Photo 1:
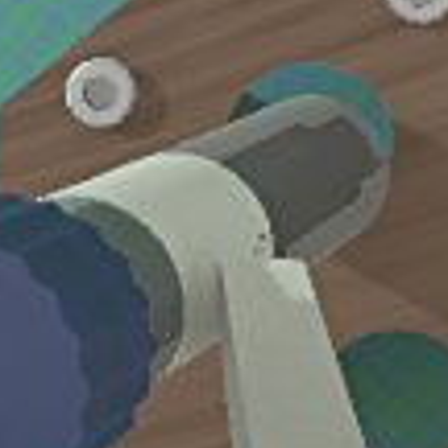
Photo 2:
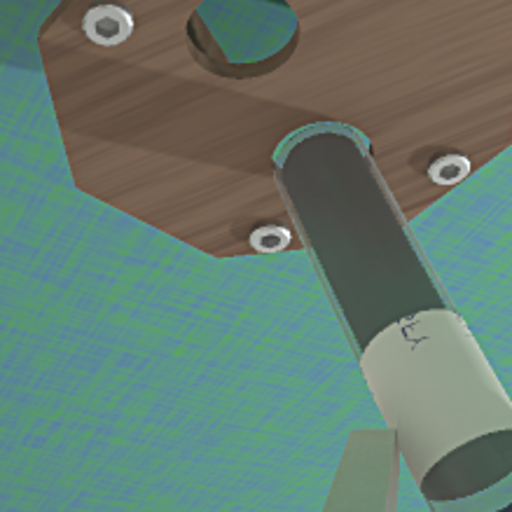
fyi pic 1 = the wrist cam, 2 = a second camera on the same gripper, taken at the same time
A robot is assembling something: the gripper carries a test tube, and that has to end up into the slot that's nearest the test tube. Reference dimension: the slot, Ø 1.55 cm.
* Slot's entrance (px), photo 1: (308, 143)
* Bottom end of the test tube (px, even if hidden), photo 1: (316, 169)
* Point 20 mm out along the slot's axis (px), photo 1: (293, 177)
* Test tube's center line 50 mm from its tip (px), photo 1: (108, 286)
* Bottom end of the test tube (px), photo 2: (316, 157)
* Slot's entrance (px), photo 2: (322, 159)
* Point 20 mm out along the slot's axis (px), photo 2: (340, 263)
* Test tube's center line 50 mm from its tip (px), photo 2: (458, 431)
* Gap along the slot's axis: 2 mm
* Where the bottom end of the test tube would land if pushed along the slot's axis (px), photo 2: (315, 150)
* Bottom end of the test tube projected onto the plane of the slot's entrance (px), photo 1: (317, 166)
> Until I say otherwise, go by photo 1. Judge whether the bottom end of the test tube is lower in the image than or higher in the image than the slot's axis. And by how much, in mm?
Lower, 2 mm
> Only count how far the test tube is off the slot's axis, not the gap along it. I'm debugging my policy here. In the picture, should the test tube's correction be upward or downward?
Upward
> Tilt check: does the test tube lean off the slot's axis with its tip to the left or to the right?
Right
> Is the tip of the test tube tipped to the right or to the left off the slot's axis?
Right
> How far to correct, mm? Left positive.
1 mm
